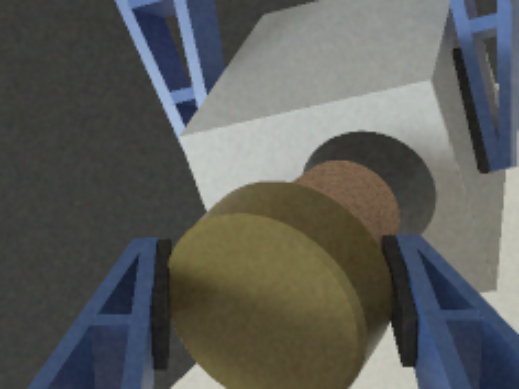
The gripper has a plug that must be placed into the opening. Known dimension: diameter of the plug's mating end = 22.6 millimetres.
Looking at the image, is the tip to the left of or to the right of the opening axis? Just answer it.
Left
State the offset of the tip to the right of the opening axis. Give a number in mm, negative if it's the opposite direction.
-2.3
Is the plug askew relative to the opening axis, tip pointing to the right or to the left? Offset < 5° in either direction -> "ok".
Right
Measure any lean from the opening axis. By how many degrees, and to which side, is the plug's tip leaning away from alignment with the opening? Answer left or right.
11 degrees, right
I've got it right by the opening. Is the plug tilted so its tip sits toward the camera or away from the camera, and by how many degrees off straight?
Tip toward the camera, 3°
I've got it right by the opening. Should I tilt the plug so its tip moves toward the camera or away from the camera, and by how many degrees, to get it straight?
Tip away from the camera, 3°
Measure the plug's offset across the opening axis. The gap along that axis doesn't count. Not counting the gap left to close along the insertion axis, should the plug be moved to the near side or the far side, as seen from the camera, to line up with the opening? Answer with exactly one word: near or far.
near
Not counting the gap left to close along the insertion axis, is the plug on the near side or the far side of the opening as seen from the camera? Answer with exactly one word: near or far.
far
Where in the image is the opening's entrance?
(367, 193)
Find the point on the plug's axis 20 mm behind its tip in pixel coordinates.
(301, 266)
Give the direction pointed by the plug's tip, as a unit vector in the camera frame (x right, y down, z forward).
[0.47, -0.33, 0.82]
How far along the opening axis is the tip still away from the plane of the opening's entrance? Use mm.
5.2 mm
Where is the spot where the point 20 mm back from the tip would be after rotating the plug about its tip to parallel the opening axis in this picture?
(327, 270)
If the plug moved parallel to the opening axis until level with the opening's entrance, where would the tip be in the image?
(352, 195)
